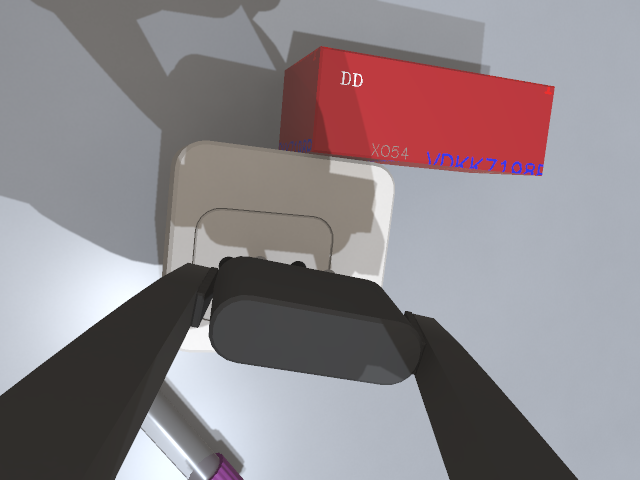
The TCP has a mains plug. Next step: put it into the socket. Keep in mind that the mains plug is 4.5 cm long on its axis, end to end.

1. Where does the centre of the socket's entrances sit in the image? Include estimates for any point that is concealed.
(263, 268)
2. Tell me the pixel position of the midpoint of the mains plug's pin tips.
(294, 270)
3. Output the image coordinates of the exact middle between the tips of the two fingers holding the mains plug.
(309, 303)
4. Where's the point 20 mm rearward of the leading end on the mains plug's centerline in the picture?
(303, 295)
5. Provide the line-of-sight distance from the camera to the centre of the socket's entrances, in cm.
13.9 cm
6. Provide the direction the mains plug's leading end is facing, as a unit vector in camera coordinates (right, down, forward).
[-0.16, -0.25, 0.96]
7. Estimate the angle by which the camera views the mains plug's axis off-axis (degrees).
19
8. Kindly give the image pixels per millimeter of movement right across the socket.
3.7
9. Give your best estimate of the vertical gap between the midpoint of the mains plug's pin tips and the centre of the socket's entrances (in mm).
1.6
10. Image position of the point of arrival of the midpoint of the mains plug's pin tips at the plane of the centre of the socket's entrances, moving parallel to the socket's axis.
(292, 268)
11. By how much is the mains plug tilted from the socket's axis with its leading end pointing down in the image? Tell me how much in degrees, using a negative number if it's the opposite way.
-5
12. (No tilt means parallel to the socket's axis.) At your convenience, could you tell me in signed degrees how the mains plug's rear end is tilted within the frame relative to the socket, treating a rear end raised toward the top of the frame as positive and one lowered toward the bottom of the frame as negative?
-5°
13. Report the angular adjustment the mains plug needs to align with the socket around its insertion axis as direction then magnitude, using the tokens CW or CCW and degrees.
CCW 6
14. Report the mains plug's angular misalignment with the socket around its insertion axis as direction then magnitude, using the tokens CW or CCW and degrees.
CW 6
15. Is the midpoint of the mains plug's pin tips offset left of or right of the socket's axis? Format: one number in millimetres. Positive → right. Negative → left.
+8.0
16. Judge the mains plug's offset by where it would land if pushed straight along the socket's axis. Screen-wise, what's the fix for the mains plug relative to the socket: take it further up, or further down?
Take it further up on the screen.
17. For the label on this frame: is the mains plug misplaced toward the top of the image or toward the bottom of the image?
Bottom
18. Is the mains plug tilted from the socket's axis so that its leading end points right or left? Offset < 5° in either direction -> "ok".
right
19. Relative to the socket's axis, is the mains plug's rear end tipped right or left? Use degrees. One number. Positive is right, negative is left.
-9
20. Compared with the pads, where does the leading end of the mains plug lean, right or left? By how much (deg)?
7° left
